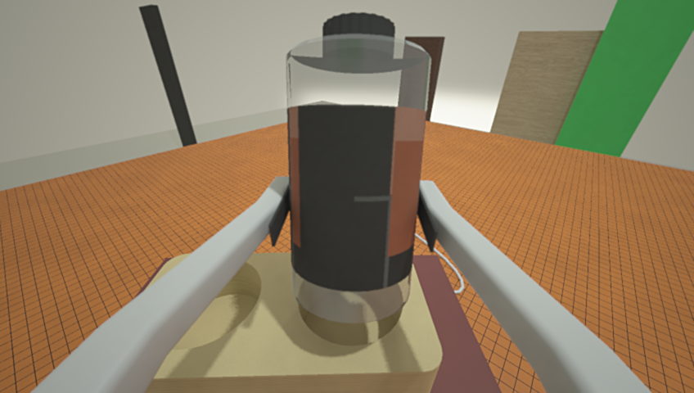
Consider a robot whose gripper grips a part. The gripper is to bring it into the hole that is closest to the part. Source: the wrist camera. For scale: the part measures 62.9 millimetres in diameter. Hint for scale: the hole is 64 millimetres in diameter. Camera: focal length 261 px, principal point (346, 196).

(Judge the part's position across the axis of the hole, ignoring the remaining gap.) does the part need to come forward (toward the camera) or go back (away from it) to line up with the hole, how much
back, 9.7 mm
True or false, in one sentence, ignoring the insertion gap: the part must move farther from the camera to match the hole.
True, it must move farther from the camera.
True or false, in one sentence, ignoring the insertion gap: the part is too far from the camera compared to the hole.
False, it is not too far from the camera.
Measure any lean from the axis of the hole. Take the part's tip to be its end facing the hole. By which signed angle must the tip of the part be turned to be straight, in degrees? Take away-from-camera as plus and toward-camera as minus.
+17.1°
